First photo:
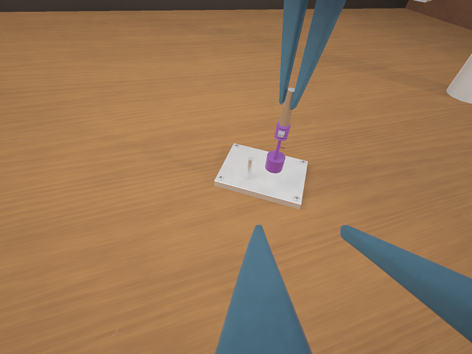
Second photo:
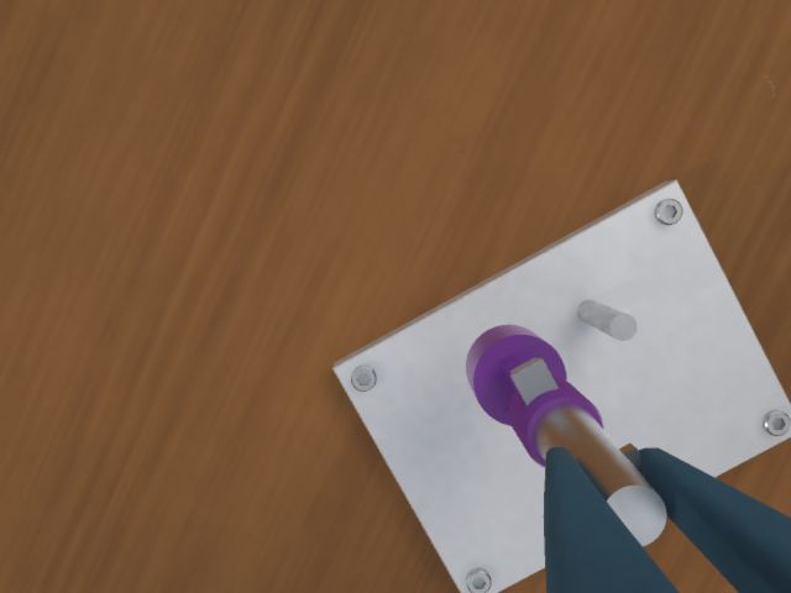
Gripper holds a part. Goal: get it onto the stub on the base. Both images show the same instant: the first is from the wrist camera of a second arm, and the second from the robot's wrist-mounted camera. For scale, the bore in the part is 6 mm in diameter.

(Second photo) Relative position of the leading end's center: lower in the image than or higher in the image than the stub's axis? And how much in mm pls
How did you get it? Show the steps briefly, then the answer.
Leading end at (508, 366), stub at (623, 327)
Gap along the axis ≈ 0.2 mm
Pushed straight on, it lands at (507, 366)
Its miss has a component of 38.9 px down in the image
Scale that way ≈ 4.9 px/mm
Offset = 38.9 / 4.9 = 7.9 mm
So: lower, 7.9 mm
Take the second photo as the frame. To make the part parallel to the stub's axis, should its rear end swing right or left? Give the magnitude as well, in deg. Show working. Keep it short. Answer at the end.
Leading end at (508, 366)
50 mm back along its center line: (565, 435)
If it were straight, that would be at (565, 435)
The difference has a component of 0.8 px right
At about 7.24 px/mm, that's 0.8 / 7.24 = 0.1 mm
Its rear end leans asin(0.1 / 50) = 0° that way
So: 0°
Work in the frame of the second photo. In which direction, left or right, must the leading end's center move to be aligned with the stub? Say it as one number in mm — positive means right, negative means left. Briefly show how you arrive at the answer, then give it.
Leading end at (508, 366), stub at (623, 327)
Gap along the axis ≈ 0.2 mm
Pushed straight on, it lands at (507, 366)
Its miss has a component of 114.9 px left
Scale that way ≈ 4.94 px/mm
Offset = 114.9 / 4.94 = 23.3 mm
So: 23.3
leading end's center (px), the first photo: (273, 167)
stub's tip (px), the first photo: (250, 158)
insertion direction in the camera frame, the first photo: [-0.06, 0.69, 0.72]
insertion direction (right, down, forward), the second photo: [-0.01, -0.10, 0.99]
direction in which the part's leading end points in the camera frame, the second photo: [-0.01, -0.10, 0.99]
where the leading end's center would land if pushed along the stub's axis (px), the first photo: (273, 167)
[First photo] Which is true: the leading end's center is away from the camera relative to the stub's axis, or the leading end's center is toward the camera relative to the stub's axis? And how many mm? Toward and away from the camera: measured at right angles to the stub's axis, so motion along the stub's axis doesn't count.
toward, 6.7 mm
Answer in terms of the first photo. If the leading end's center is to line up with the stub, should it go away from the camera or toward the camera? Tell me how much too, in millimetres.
away, 6.7 mm
